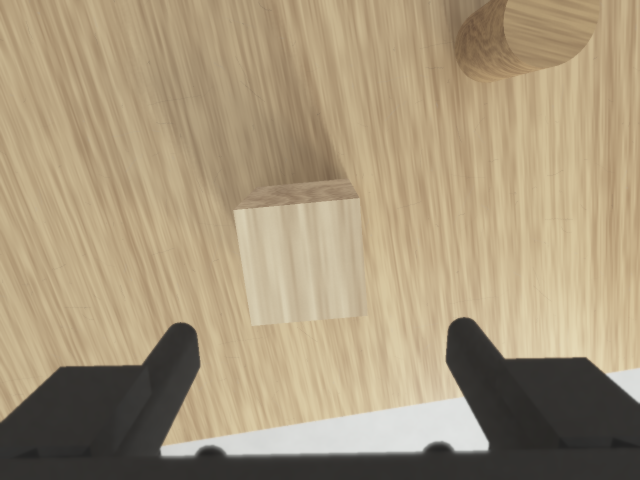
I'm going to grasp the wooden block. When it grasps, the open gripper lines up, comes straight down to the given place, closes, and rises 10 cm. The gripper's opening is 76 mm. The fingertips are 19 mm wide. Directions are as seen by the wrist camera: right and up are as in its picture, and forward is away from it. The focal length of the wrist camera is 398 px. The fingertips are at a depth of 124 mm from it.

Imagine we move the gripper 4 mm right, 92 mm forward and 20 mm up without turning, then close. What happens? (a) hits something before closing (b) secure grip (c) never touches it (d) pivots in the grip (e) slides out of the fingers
a

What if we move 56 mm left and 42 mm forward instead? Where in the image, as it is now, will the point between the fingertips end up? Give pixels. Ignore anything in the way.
(187, 318)

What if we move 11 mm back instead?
(322, 353)

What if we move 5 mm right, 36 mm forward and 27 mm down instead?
(334, 387)
